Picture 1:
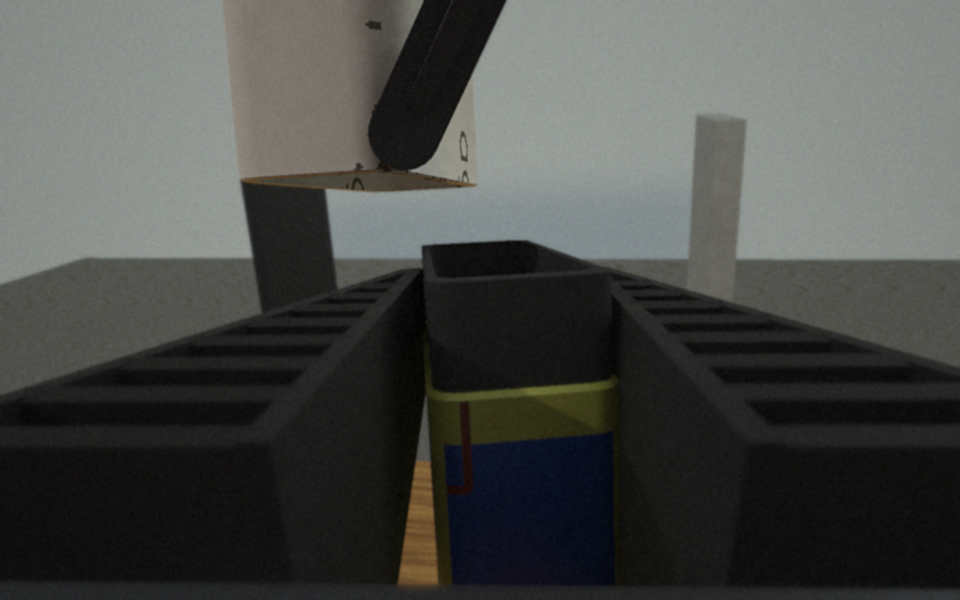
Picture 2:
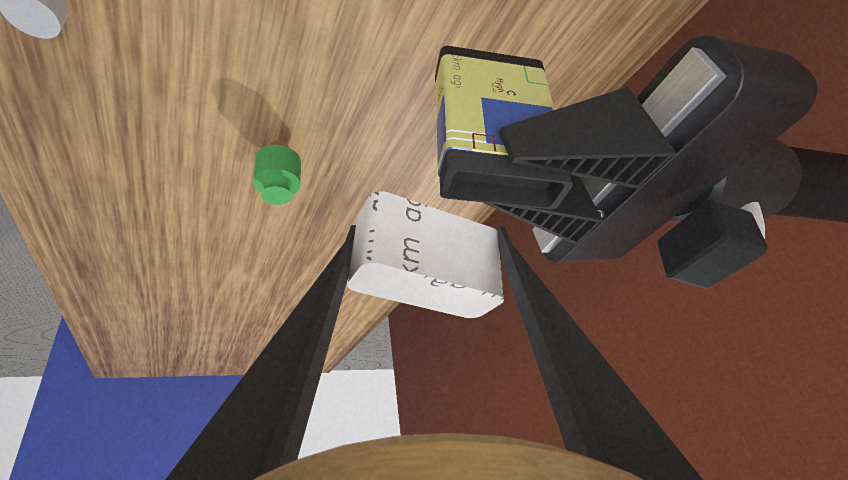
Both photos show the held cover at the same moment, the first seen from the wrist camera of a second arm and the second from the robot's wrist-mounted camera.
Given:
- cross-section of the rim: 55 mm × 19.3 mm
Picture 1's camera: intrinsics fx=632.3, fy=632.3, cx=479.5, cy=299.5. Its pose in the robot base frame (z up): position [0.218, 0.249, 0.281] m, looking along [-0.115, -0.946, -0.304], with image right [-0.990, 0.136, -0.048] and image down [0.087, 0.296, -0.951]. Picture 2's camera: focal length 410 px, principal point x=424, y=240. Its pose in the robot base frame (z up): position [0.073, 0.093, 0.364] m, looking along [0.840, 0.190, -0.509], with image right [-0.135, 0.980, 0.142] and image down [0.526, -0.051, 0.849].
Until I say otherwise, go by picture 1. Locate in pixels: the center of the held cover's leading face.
x=382, y=184

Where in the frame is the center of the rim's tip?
x=491, y=254

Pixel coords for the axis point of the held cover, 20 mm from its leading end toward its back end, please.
x=375, y=72

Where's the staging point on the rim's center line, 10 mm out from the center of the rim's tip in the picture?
x=487, y=183

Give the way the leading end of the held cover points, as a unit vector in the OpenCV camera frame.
[0.05, 0.99, 0.13]

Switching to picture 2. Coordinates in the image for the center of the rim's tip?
x=505, y=190

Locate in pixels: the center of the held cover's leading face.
x=429, y=225

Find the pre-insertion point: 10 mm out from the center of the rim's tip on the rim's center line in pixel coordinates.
x=507, y=208

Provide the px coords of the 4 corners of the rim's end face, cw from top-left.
x=448, y=168, x=575, y=182, x=555, y=210, x=438, y=197

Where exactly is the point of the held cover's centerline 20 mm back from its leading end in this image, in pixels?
x=427, y=265

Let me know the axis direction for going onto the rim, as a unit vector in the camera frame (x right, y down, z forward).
[0.00, -0.84, 0.55]

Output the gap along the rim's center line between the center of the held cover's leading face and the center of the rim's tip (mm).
11

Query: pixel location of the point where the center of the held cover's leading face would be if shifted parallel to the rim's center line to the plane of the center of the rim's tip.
x=428, y=205

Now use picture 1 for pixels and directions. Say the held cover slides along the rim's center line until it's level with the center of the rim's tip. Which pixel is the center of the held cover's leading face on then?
x=386, y=245

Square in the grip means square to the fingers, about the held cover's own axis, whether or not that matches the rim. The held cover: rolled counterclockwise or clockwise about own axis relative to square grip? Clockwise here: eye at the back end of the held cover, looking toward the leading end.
Clockwise

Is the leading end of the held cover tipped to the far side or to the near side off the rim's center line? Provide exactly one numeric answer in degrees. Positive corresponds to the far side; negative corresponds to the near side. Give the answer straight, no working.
-2

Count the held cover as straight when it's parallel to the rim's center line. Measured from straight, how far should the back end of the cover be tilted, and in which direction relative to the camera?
2°, toward the camera

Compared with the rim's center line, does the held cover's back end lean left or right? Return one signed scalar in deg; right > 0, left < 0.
0

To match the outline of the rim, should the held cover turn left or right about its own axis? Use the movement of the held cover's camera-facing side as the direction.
Right

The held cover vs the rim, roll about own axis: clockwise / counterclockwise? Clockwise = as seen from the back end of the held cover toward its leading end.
Clockwise

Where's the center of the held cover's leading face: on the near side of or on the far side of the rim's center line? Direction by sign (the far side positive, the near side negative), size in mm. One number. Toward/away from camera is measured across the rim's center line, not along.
31

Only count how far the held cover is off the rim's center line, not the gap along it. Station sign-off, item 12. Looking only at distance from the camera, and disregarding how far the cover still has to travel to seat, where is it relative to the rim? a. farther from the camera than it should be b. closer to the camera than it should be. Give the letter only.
a
